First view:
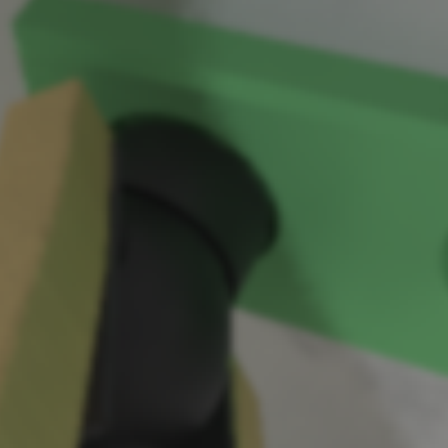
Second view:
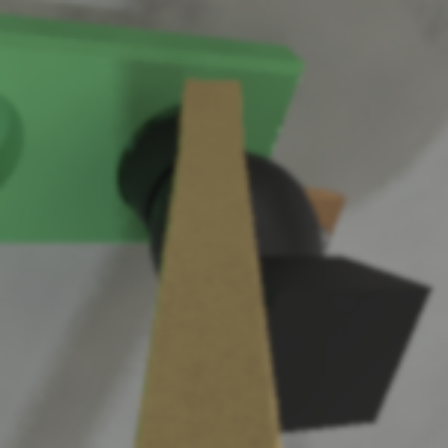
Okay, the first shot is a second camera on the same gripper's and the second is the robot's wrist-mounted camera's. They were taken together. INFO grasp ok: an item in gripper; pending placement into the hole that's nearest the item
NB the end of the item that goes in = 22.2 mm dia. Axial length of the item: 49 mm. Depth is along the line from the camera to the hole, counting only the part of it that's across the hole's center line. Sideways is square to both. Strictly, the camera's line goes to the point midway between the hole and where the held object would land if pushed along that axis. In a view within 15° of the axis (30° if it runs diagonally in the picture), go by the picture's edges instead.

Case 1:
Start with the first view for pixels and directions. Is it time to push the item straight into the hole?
Yes. It's lined up and straight, so guide it straight in.
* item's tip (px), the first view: (186, 188)
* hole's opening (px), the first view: (185, 189)
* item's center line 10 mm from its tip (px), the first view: (150, 249)
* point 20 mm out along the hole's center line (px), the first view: (111, 316)
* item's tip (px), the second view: (176, 163)
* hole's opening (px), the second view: (177, 161)
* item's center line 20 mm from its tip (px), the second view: (229, 231)
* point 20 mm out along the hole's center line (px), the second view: (230, 229)
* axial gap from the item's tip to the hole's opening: 0.2 mm
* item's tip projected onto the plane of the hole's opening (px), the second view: (175, 162)
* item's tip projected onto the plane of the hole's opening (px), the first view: (186, 187)

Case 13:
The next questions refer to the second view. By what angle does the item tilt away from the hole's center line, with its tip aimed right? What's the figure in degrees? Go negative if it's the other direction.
0
